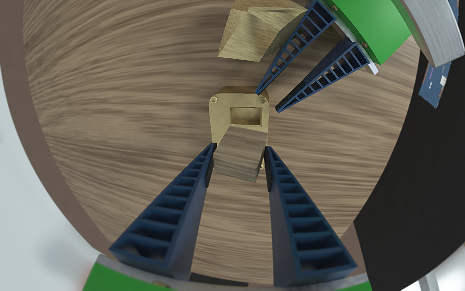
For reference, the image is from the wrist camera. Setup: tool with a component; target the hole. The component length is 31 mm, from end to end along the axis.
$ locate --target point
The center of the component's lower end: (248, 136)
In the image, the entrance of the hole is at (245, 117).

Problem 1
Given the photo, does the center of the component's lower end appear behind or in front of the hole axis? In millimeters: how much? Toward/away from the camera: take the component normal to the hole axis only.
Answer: In front, 2.4 mm
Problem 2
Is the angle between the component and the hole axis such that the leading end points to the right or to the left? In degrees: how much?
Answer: Right, 7°
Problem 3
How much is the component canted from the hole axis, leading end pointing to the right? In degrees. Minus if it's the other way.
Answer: 7
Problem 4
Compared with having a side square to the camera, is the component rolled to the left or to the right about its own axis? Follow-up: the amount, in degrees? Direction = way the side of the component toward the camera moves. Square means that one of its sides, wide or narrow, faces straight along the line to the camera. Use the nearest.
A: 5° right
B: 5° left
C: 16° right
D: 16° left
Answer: D
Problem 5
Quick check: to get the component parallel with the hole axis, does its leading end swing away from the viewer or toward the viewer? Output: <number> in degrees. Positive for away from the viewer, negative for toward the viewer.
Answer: 14
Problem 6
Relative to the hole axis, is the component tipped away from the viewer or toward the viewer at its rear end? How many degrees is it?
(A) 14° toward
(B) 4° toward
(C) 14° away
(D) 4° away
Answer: C
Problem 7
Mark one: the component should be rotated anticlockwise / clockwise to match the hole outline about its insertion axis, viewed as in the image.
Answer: anticlockwise
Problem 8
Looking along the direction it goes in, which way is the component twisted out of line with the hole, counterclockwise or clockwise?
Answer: It's twisted 4° clockwise out of line.
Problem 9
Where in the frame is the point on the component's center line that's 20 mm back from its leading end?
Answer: (239, 157)
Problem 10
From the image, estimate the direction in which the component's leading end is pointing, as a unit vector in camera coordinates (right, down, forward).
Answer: [0.32, -0.67, 0.68]
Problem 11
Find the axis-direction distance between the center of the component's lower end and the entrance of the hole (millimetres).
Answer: 38.8 mm
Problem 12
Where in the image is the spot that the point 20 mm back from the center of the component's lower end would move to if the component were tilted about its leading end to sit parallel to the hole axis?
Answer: (245, 152)
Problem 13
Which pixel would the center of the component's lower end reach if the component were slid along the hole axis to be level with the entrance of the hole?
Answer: (252, 116)
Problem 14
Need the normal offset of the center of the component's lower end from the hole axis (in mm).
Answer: 6.9 mm
